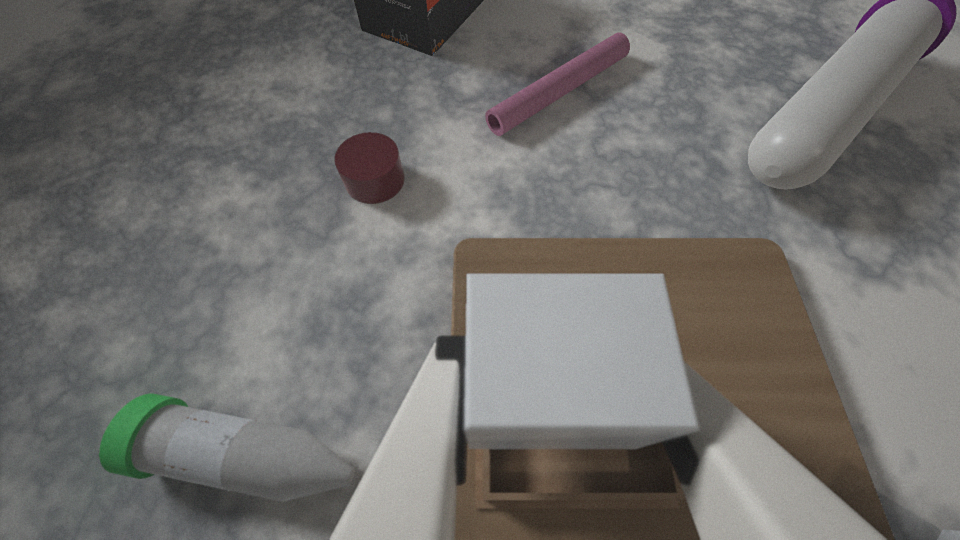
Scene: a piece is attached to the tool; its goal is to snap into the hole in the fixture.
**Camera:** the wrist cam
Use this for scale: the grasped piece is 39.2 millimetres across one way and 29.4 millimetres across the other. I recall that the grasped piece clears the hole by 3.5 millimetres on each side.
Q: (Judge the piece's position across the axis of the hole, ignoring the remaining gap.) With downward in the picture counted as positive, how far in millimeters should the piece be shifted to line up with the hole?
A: +6 mm
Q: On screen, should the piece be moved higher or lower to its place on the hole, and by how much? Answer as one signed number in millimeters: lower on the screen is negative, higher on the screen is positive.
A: -6 mm
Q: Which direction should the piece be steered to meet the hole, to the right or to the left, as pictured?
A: It should be steered to the right.
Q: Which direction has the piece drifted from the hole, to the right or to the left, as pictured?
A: It has drifted to the left.
